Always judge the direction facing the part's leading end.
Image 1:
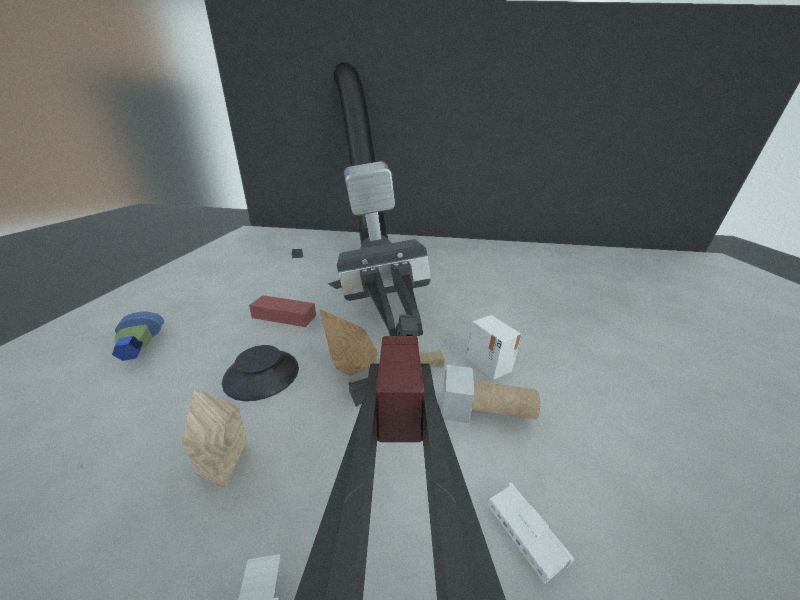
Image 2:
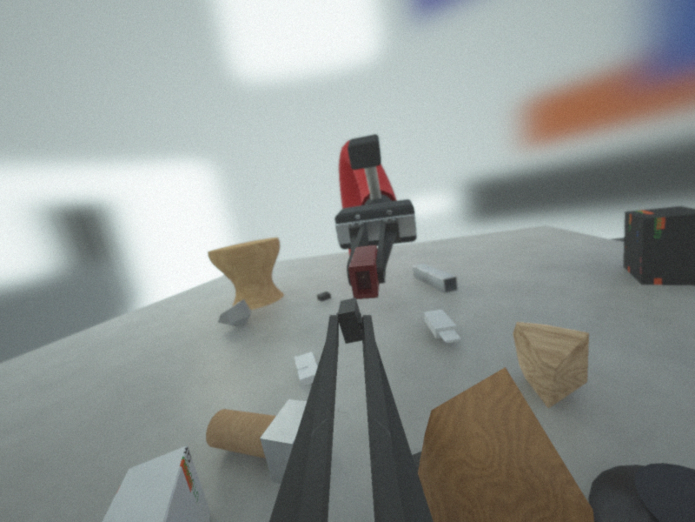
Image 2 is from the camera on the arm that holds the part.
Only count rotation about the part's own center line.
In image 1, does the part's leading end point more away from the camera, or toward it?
toward
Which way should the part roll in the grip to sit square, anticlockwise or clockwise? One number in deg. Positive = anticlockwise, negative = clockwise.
+14.8
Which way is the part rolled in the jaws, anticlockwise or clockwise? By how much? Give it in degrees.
clockwise, 14.8 degrees
